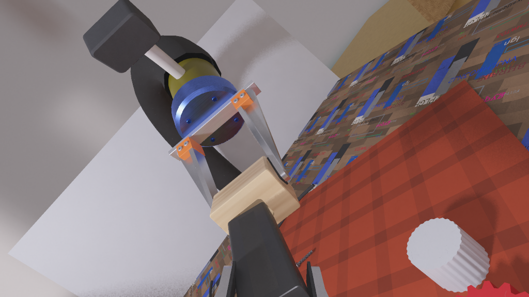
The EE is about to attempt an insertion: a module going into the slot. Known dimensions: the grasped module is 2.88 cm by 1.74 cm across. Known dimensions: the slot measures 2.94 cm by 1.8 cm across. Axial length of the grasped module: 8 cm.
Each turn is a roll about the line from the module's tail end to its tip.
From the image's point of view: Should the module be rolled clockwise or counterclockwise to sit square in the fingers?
Clockwise

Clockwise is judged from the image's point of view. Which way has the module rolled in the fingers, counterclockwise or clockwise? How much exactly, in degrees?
29 deg counterclockwise

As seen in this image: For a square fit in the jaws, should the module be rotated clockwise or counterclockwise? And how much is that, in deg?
29 deg clockwise
